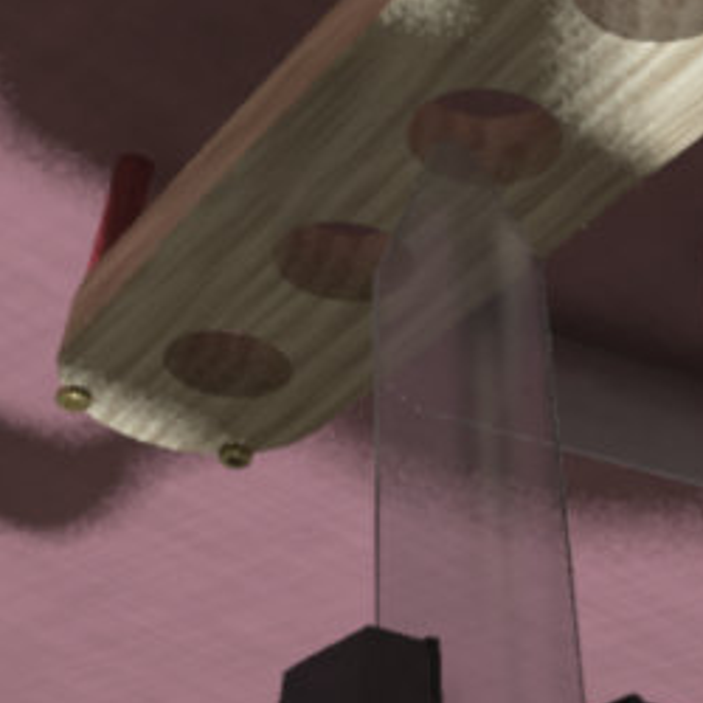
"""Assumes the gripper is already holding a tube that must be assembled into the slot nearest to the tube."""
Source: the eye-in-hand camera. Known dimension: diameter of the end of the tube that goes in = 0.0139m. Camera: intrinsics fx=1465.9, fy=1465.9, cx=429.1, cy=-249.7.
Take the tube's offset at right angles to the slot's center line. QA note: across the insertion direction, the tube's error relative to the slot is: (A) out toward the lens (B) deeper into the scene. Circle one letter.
A
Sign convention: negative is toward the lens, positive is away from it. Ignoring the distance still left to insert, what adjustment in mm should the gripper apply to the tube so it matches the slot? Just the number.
2.6
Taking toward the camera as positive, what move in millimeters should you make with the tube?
-2.6 mm
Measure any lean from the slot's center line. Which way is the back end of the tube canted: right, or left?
It's canted right.
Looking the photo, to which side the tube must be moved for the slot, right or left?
Right
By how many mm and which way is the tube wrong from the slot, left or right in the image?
2.9 mm left
